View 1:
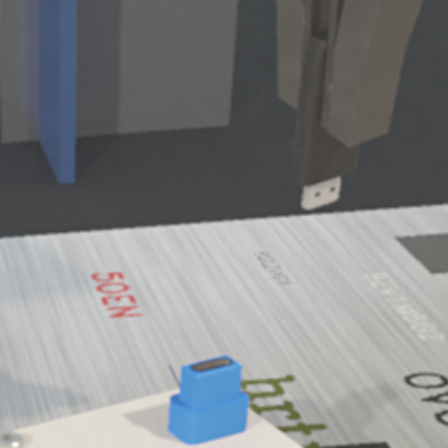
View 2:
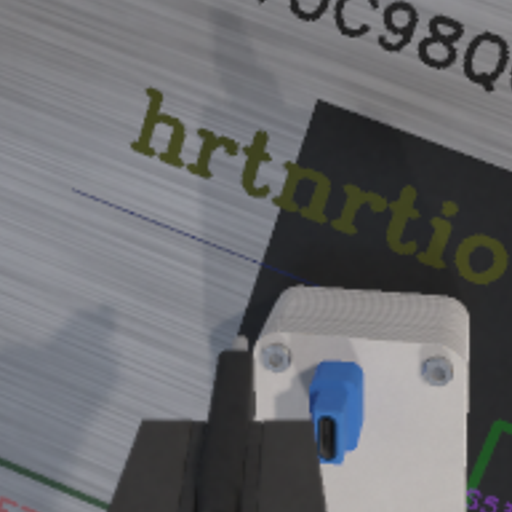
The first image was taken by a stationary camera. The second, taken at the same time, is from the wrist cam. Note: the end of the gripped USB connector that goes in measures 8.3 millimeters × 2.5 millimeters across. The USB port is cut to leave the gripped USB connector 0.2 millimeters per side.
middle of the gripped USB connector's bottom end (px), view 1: (319,202)
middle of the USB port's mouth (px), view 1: (211,364)
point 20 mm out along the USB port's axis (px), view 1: (217,278)
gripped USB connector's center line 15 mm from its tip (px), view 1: (327,140)
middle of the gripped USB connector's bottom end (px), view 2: (240,356)
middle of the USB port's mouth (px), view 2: (327,438)
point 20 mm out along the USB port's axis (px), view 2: (307,502)
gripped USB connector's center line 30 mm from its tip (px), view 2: (222,491)
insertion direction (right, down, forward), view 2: [0.18, -0.21, 0.96]
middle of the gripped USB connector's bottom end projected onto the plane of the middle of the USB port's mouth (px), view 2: (277,286)
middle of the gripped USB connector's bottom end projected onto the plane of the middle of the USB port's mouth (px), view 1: (307,318)
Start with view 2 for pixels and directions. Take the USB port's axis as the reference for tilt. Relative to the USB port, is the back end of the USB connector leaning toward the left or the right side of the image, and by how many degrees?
Toward the right side, 12 degrees
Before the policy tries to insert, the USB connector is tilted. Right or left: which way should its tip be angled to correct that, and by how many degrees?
Right, 12 degrees
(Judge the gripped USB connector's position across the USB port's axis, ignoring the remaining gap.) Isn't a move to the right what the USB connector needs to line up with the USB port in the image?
Yes
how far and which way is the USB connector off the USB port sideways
19.5 mm left
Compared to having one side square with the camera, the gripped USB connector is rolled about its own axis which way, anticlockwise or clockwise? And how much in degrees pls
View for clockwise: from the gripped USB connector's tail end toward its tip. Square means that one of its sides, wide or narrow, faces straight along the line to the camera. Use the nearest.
anticlockwise, 8°
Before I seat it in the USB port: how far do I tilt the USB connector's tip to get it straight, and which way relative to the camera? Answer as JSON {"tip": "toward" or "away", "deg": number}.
{"tip": "away", "deg": 4}
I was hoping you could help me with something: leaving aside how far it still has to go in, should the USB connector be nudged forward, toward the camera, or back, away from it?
back
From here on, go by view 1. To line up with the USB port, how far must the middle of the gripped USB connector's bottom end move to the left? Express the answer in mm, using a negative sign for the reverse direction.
19.0
